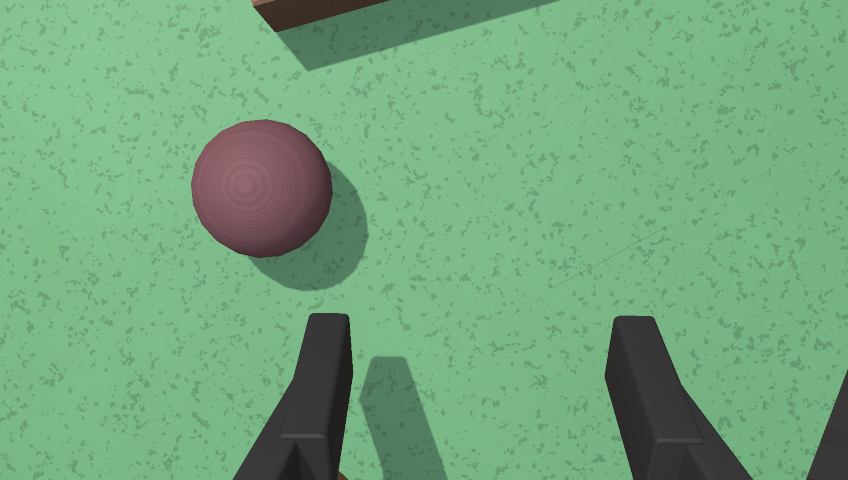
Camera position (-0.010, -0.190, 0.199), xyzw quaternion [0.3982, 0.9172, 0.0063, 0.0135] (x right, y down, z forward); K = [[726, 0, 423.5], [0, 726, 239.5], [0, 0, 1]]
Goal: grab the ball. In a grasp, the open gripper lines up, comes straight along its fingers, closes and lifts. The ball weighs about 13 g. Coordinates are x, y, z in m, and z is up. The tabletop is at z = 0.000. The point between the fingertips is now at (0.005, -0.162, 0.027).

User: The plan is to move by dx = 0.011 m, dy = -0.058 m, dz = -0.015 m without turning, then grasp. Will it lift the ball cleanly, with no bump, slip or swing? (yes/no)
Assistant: yes

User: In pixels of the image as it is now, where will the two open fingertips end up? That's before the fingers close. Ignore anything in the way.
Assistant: (164, 214) and (399, 215)
